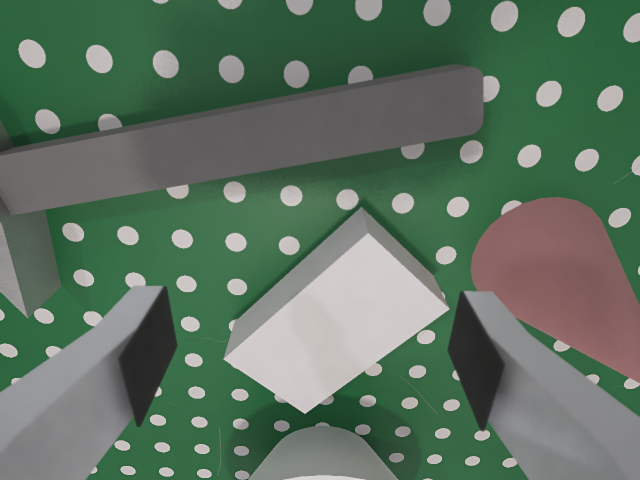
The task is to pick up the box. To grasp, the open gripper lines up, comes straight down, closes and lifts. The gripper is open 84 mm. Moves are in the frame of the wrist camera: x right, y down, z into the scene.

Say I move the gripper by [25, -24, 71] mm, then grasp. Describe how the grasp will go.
It slips out as the fingers close.

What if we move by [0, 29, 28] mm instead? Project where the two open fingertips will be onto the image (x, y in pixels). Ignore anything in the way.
[200, 381] and [428, 384]

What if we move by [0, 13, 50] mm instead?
[216, 325] and [413, 328]

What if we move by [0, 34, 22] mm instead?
[196, 399] and [432, 403]

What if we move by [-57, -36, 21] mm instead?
[30, 204] and [270, 209]

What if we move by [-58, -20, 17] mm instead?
[21, 249] and [267, 253]

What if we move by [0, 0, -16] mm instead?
[150, 329] and [473, 334]

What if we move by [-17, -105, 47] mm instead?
[173, 45] and [373, 50]

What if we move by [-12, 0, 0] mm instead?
[133, 317] and [414, 321]
